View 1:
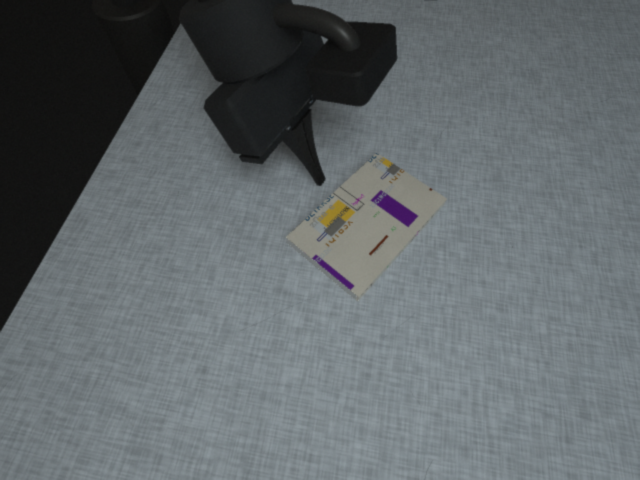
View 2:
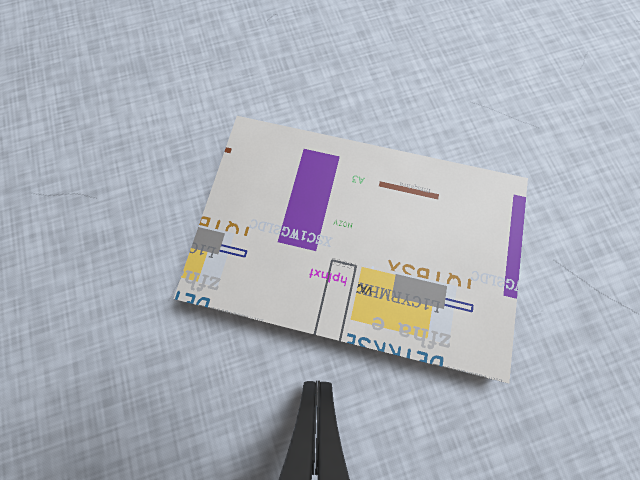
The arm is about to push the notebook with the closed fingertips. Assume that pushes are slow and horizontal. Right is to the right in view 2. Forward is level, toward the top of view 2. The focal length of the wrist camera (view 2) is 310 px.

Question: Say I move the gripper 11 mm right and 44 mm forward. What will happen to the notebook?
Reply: It slides along with almost no turn.

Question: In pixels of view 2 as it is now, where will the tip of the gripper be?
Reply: (344, 273)

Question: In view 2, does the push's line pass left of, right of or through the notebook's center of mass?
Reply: Through it
